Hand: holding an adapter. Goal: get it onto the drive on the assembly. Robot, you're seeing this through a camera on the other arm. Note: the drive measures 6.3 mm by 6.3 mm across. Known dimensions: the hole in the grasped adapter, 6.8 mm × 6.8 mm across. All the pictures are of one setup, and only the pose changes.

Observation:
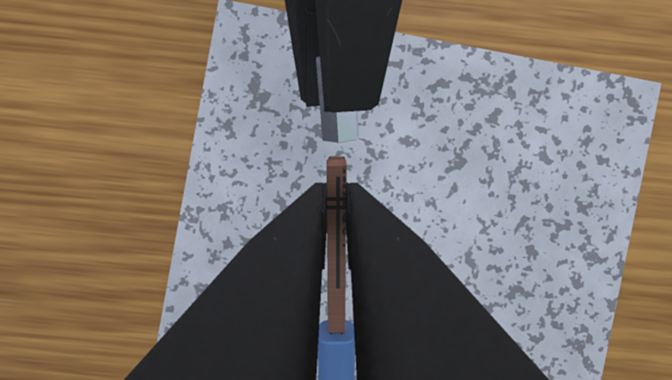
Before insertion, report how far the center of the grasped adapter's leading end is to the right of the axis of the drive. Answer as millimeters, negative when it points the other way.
+1.4
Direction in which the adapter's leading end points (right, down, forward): [0.06, 0.94, 0.34]

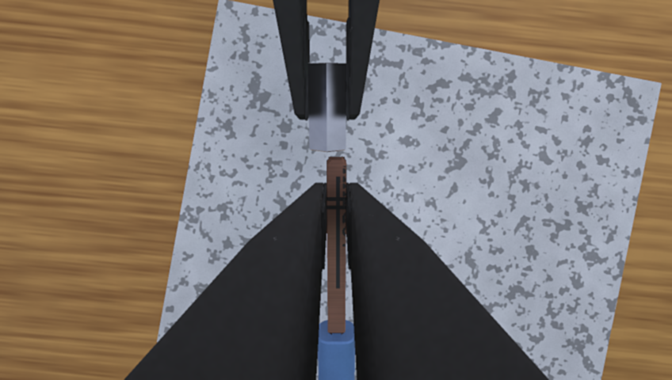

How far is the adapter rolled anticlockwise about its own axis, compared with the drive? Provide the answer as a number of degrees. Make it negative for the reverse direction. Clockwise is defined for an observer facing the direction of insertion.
-31

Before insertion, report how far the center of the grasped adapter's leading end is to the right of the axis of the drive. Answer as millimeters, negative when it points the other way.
-2.7
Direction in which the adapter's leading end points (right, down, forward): [0.00, 0.96, 0.29]

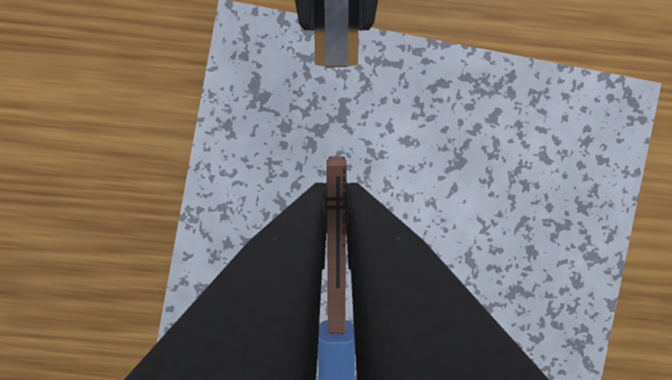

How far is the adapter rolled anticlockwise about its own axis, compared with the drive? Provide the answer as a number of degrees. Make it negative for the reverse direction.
0

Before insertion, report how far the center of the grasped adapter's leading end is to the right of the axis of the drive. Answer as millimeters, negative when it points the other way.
0.0
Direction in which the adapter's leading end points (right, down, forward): [0.00, 0.94, 0.34]

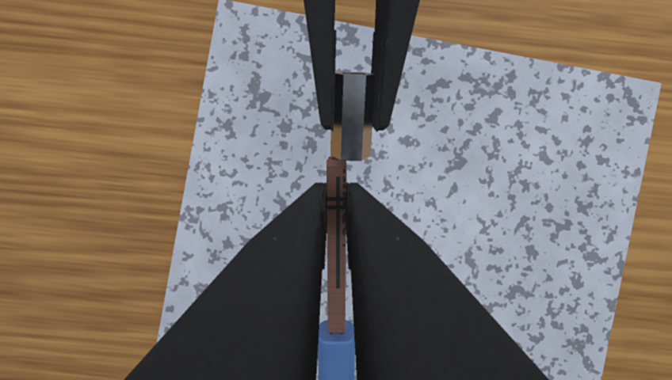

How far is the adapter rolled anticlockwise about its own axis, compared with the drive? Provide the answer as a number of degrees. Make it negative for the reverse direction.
0

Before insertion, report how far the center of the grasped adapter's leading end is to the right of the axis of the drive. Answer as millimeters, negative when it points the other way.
+4.4
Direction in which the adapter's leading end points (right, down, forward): [-0.03, 0.94, 0.33]

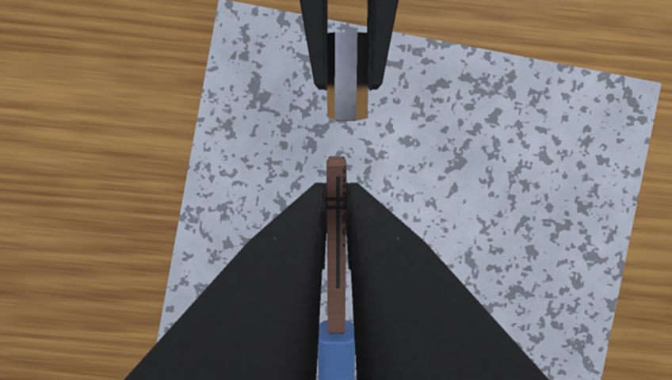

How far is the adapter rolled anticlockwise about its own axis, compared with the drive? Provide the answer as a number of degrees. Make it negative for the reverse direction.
-7

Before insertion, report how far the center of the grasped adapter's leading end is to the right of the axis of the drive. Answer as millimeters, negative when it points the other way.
+3.3
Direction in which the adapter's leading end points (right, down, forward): [0.00, 0.96, 0.29]
